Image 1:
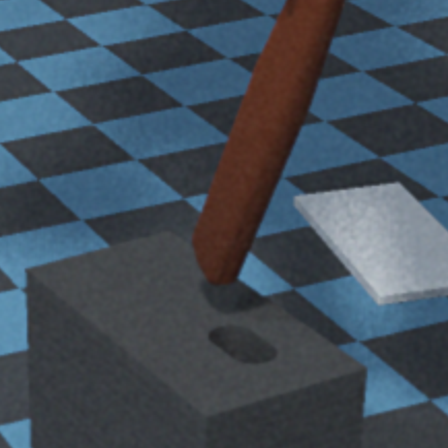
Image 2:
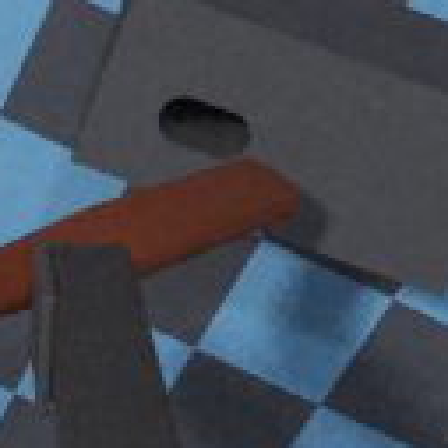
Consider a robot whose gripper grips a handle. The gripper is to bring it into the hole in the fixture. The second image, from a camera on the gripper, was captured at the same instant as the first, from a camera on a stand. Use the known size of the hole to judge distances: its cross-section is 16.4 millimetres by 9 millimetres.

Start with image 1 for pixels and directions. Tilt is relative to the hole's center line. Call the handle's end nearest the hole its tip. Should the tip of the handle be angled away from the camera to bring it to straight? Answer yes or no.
no

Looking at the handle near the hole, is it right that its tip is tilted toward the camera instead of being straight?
No

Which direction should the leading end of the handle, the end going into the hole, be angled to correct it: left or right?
right

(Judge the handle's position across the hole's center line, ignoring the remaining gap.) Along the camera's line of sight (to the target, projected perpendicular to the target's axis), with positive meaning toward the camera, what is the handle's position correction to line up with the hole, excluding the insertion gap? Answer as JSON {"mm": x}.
{"mm": 11.6}

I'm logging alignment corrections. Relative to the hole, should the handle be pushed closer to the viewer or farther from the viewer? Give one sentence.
It should be pushed closer to the viewer.

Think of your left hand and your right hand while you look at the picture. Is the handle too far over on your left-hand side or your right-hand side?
It's too far over on the left-hand side.

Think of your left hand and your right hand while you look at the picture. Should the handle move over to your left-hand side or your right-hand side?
It should move over to the right-hand side.
